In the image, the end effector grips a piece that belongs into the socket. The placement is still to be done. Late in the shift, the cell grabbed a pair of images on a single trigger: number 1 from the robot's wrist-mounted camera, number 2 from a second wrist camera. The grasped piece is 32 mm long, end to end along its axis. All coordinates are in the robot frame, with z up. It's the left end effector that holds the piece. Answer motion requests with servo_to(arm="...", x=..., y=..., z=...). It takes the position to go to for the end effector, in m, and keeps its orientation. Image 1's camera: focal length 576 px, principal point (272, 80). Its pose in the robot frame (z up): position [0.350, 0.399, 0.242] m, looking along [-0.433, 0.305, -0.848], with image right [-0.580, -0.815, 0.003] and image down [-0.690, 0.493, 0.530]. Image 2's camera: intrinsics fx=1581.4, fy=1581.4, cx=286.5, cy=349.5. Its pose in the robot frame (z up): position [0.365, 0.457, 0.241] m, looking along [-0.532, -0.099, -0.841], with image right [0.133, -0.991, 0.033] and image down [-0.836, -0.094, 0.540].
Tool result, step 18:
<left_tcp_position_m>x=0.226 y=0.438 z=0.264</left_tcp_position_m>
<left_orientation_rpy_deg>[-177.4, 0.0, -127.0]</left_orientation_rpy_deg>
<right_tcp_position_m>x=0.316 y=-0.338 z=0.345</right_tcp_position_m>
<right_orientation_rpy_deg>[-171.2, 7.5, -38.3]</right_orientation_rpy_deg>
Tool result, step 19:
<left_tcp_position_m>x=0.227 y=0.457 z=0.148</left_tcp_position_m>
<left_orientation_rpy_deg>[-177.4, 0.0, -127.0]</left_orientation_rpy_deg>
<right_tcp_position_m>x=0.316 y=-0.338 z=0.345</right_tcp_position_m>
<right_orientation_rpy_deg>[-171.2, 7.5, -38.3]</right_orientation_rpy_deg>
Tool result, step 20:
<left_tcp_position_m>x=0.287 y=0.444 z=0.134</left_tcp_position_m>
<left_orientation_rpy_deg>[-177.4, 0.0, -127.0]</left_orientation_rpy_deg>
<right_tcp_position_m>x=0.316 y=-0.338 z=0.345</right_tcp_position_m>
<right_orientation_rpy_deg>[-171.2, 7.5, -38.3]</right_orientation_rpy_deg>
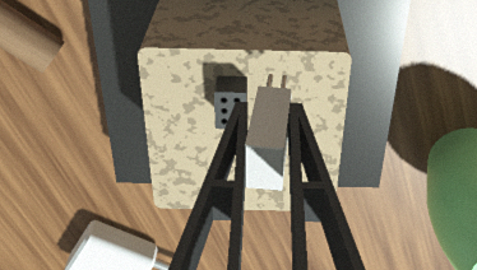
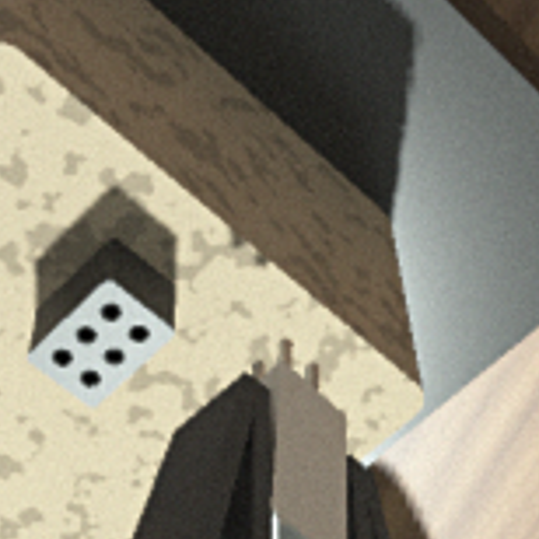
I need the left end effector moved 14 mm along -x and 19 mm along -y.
servo_to(arm="left", x=0.273, y=0.425, z=0.134)
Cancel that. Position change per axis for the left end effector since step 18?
x=0.061 y=0.006 z=-0.130
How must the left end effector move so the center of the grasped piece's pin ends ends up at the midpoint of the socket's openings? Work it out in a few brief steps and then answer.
Now at x=0.287 y=0.444 z=0.134
Move by x=-0.001 y=0.016 z=-0.005
x: 0.287 - 0.001 = 0.286
y: 0.444 + 0.016 = 0.460
z: 0.134 - 0.005 = 0.129
So: servo_to(arm="left", x=0.286, y=0.460, z=0.129)
